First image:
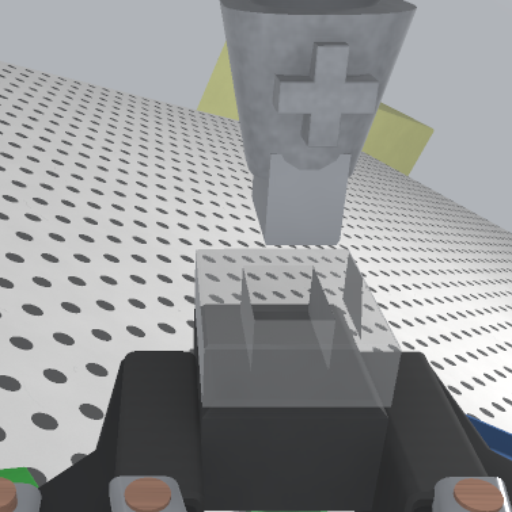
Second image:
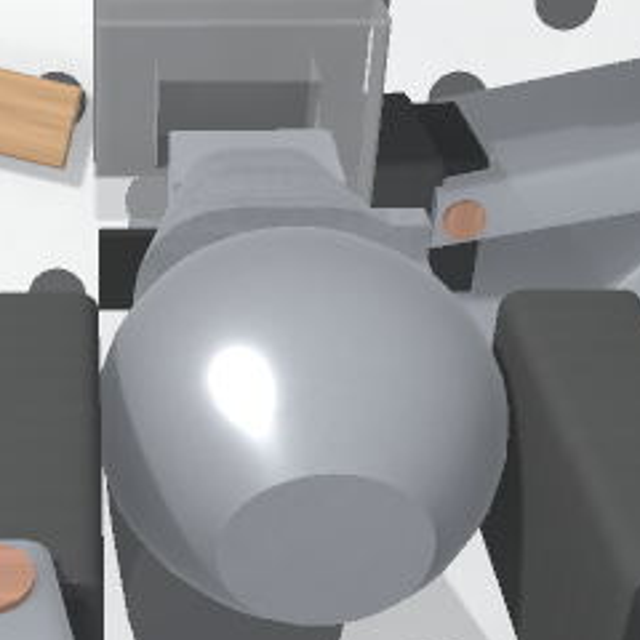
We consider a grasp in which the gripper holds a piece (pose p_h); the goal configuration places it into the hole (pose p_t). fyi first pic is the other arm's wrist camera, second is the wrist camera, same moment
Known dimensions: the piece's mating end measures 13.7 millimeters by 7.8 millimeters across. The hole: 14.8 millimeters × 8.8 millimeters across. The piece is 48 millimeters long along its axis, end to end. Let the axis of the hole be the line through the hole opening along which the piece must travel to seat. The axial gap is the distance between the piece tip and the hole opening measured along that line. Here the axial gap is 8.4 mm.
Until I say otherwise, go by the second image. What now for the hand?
It's lined up and straight, so guide it straight in.
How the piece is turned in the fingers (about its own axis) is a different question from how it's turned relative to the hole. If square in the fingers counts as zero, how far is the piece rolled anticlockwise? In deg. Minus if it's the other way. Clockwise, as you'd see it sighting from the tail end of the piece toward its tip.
0
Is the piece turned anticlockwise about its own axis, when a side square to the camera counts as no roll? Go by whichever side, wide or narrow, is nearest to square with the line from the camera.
no
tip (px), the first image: (292, 222)
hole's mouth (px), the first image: (285, 290)
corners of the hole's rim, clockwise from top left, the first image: (242, 265), (313, 265), (335, 320), (254, 320)
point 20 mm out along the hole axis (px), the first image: (302, 117)
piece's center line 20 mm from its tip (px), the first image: (310, 29)
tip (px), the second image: (246, 168)
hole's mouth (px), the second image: (237, 125)
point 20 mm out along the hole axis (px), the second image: (260, 235)
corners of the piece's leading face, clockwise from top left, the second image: (173, 130), (324, 129), (318, 205), (170, 205)
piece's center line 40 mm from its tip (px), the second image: (306, 461)
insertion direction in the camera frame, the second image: [0.00, -0.53, 0.85]
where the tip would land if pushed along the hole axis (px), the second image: (237, 125)
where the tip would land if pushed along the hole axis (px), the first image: (285, 290)
